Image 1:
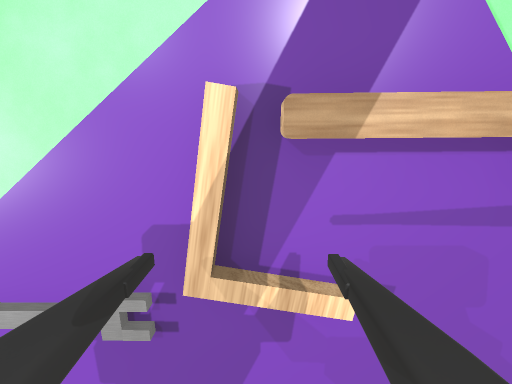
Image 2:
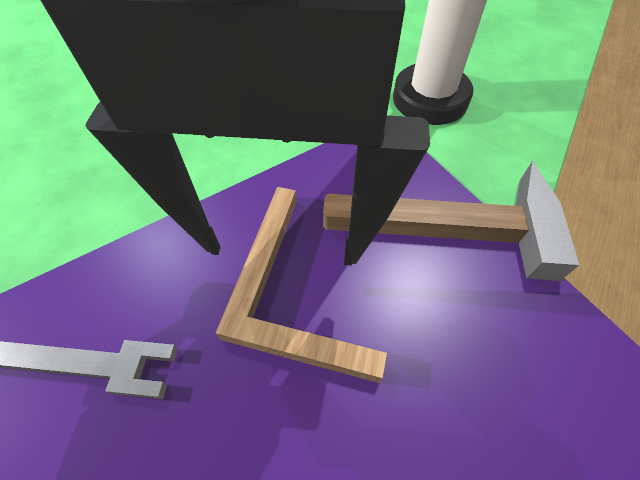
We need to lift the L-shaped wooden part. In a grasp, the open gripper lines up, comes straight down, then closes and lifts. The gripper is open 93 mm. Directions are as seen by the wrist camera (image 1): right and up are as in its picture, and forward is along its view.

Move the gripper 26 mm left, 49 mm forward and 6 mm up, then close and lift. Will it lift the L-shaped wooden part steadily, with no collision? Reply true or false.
true

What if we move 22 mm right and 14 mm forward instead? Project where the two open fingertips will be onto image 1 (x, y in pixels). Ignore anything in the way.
[201, 252] and [357, 253]

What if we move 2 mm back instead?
[152, 260] and [328, 261]

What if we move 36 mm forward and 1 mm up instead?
[176, 243] and [311, 243]
